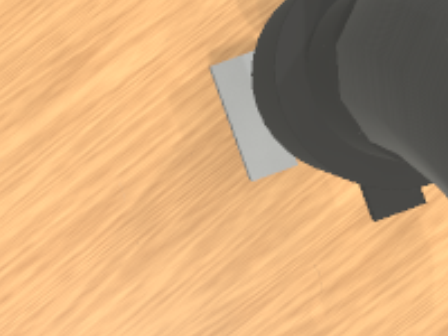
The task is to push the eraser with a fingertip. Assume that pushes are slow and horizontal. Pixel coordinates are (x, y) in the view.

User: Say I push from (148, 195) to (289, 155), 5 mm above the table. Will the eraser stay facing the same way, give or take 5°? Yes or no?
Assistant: No
